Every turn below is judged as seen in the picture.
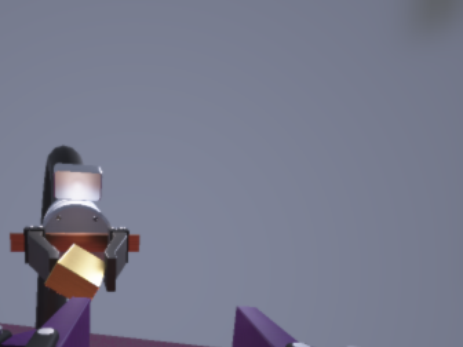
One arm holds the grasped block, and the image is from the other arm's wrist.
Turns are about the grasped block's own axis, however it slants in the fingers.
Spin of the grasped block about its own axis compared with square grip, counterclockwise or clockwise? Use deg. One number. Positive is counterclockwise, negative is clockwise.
-29.3
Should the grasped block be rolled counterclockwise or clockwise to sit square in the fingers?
counterclockwise
